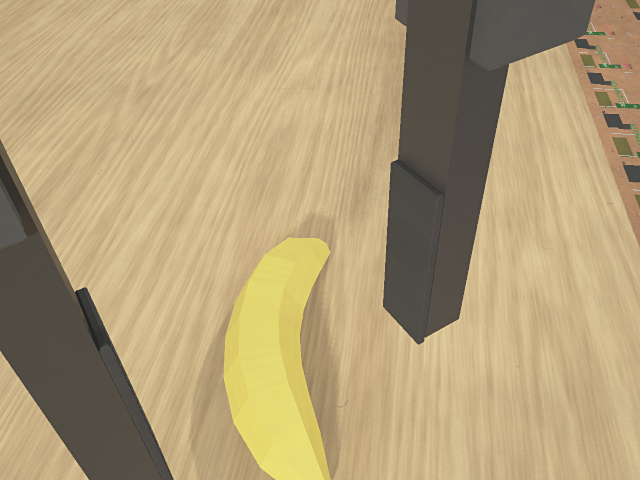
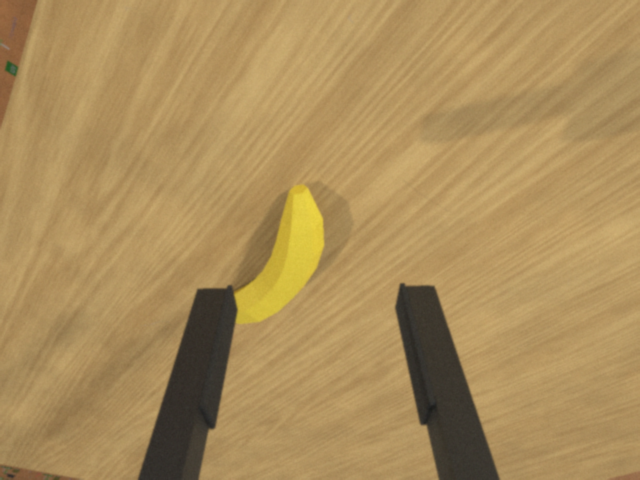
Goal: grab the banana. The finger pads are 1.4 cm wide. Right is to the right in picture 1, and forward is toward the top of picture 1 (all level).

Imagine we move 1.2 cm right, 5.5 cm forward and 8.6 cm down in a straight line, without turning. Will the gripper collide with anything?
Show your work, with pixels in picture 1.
Path of the gripper's tip: (291, 384) to (342, 386)
Height above the table: 9.0 cm to 0.4 cm
After 8.2 cm, a finger hits the banana at (252, 412).
Answer: Yes
